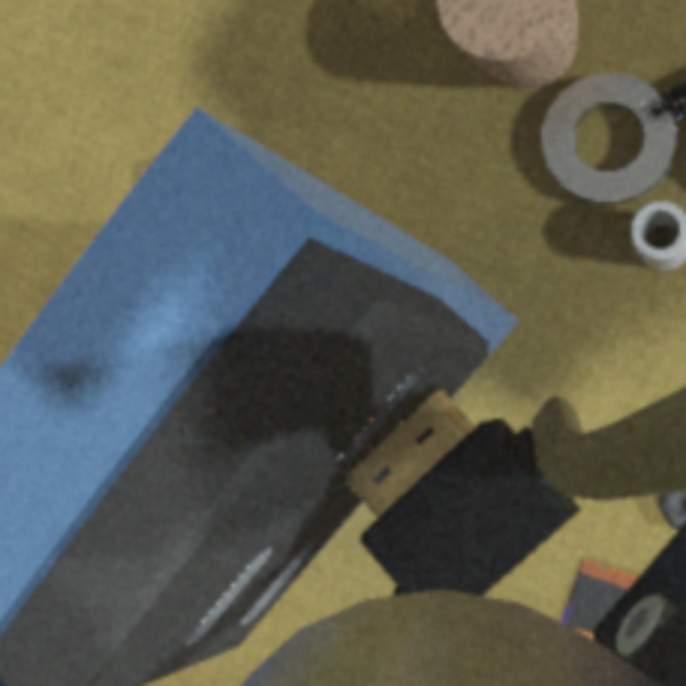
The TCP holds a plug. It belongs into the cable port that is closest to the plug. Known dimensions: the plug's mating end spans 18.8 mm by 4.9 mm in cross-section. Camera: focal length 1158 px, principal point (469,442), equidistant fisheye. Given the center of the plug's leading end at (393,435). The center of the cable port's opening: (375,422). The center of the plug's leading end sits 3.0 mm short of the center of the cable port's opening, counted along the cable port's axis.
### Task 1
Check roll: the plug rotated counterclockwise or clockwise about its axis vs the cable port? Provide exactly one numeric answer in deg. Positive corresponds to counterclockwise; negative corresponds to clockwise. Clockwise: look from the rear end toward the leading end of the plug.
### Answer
5
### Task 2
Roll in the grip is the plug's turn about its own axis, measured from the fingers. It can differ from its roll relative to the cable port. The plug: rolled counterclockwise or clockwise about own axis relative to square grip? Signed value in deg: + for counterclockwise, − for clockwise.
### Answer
0
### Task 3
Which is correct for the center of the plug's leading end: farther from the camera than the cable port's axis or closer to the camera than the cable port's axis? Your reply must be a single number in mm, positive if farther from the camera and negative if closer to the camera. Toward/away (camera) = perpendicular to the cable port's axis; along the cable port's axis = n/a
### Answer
-0.1
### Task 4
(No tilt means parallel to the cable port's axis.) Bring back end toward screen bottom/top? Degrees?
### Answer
Toward screen top, 7°
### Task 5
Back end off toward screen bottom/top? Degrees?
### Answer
Toward screen bottom, 7°
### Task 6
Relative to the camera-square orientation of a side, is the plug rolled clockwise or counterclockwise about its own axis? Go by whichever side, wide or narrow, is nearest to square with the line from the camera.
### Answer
Counterclockwise
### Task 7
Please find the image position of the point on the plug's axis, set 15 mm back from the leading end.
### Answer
(463,517)
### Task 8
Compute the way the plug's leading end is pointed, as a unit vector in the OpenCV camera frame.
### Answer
[-0.65, -0.75, 0.14]
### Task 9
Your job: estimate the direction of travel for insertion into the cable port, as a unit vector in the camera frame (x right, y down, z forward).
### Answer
[-0.73, -0.67, 0.16]
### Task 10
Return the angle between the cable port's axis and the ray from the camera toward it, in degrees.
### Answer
77
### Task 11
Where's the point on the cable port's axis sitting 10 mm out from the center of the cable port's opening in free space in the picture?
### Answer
(428,470)
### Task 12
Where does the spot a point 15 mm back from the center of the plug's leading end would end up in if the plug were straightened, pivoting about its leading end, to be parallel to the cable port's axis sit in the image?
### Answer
(472,508)
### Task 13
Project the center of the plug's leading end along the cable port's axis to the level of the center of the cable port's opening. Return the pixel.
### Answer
(377,420)
